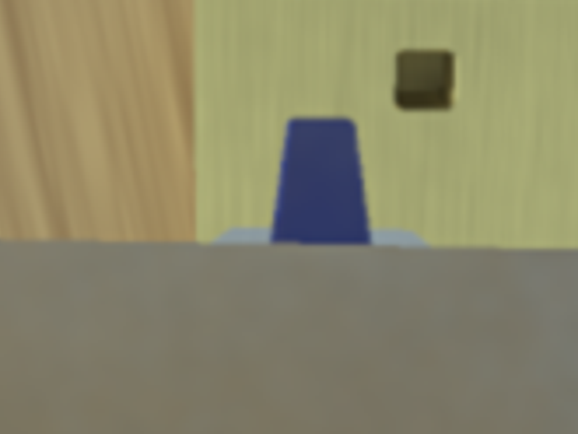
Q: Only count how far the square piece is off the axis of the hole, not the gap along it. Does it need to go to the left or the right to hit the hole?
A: right
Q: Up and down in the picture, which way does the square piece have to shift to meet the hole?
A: Up
